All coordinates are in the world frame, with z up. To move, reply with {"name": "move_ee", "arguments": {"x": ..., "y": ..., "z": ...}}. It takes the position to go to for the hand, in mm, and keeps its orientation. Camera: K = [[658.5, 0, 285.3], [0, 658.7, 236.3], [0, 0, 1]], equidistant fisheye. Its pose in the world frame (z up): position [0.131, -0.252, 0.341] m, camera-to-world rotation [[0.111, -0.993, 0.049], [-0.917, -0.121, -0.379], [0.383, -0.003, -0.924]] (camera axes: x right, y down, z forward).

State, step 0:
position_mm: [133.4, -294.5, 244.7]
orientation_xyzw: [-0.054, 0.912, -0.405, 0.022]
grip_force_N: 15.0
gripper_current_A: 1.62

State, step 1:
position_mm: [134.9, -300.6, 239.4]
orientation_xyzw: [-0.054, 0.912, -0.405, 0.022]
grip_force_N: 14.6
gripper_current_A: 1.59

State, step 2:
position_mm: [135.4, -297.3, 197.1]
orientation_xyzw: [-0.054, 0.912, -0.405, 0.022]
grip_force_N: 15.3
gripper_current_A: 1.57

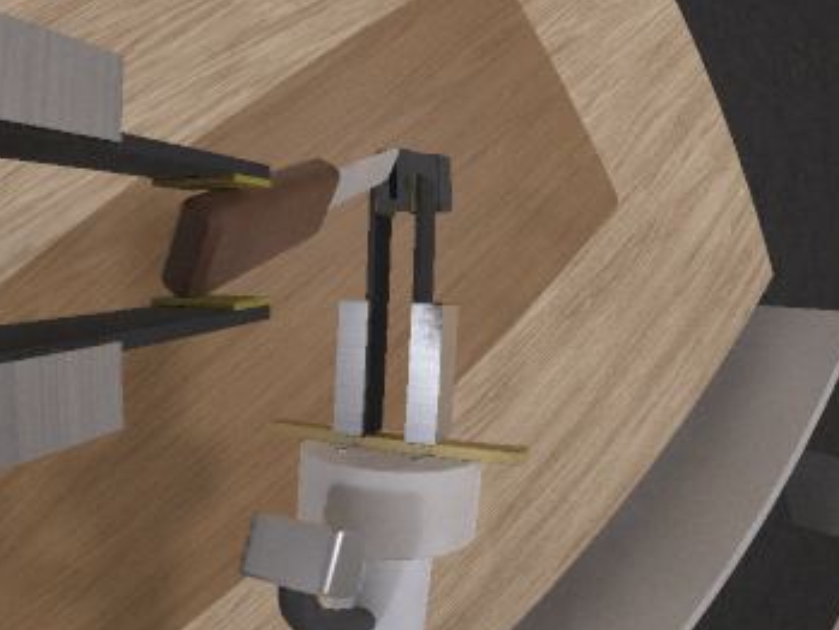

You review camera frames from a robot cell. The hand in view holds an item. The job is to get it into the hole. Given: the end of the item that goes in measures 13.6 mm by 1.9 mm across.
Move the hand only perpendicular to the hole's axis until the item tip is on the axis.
{"name": "move_ee", "arguments": {"x": 129.0, "y": -294.0, "z": 191.5}}

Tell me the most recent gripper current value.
1.57 A

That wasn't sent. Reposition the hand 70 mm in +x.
{"name": "move_ee", "arguments": {"x": 205.4, "y": -297.3, "z": 197.1}}

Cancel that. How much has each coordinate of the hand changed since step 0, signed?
[2.0, -2.8, -47.6]
